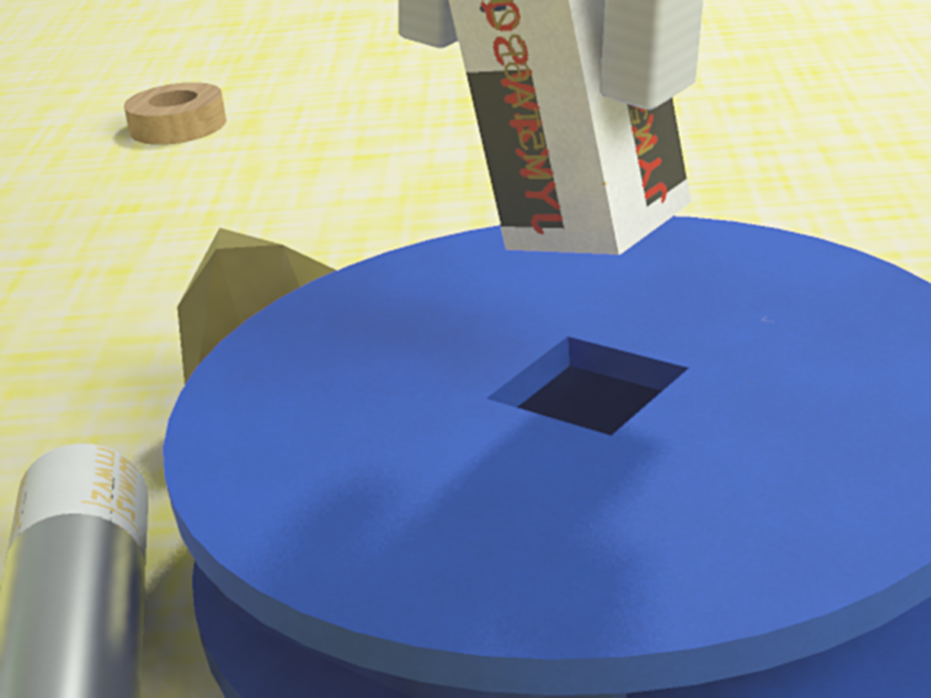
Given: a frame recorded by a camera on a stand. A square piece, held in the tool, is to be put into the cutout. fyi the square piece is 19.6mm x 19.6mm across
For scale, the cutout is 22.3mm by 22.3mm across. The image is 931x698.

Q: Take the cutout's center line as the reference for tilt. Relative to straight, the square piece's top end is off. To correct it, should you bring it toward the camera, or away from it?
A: toward
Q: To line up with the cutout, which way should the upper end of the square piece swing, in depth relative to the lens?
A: Toward the lens
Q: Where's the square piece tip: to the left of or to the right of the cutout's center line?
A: right
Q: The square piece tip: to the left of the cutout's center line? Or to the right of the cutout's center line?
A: right
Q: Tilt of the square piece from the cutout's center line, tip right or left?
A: right
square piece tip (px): [598, 225]
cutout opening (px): [588, 383]
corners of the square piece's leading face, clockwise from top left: [505, 249], [580, 200], [691, 202], [619, 254]
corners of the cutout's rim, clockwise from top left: [485, 398], [567, 336], [689, 367], [611, 436]
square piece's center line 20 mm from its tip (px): [571, 91]
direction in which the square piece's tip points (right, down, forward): [0.22, 0.90, 0.37]
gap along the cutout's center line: 25.7 mm
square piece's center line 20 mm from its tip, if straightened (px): [591, 93]
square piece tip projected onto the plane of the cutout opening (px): [607, 380]
